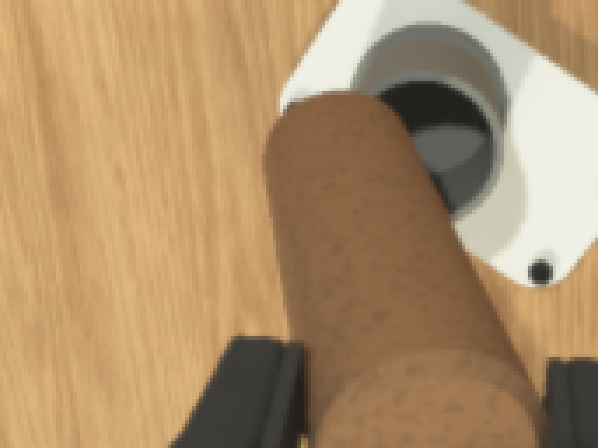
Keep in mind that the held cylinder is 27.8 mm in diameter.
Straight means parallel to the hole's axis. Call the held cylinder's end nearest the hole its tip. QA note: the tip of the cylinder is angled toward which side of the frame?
Left
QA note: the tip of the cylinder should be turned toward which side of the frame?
Right
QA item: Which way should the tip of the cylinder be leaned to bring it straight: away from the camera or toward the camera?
The tip should be leaned 3° away from the camera.
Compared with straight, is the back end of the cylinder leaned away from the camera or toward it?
Away from the camera
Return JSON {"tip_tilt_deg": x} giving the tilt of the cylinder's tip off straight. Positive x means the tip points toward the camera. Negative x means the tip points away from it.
{"tip_tilt_deg": 3}
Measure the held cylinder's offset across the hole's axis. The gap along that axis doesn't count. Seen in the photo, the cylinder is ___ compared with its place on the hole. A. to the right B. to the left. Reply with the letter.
B
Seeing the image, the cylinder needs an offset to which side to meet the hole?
The right
